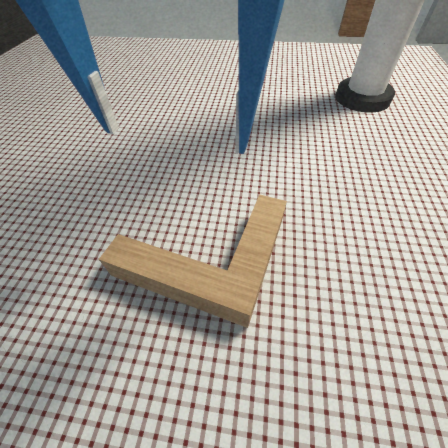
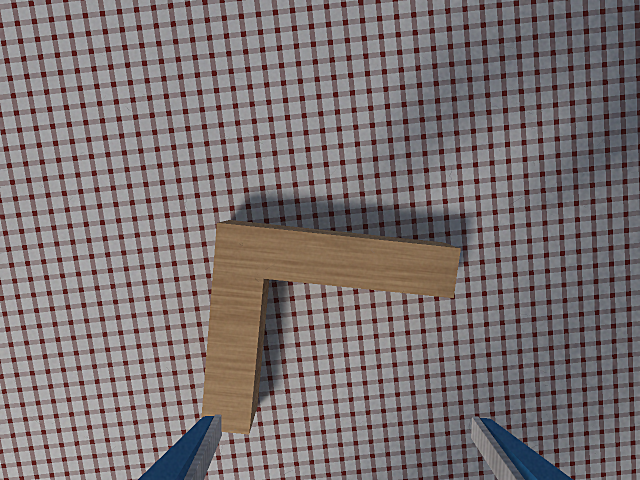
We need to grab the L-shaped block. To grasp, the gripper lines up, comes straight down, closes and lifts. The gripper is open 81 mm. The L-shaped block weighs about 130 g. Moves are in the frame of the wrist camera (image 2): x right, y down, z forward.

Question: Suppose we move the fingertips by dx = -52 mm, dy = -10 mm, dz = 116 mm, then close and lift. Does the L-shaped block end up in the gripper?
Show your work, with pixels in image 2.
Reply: Open fingertips: (184, 320) and (315, 321)
Their height above the table: 17 mm
Way in: clear.
The fingers overlap it by 15 mm from their tips.
Width at the pads: 29 mm
Once gripped, the pads press on it head-on.
Weight: about 130 g
Center of mass: (294, 293), 39 mm horizontally from the middle of where it's gripped
The pads can hold that.
Answer: Yes.

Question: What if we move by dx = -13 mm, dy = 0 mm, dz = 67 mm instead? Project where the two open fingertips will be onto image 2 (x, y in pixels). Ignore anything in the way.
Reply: (230, 361) and (393, 362)

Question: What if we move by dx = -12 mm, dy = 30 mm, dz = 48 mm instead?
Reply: (222, 441) and (403, 443)

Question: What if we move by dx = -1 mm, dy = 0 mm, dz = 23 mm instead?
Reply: (234, 396) and (445, 398)

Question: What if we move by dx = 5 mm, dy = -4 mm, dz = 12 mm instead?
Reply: (244, 398) and (471, 400)

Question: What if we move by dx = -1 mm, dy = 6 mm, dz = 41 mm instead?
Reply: (243, 392) and (431, 394)

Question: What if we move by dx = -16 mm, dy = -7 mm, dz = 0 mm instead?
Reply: (173, 402) and (422, 404)

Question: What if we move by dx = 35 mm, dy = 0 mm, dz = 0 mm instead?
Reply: (330, 424) and (579, 426)
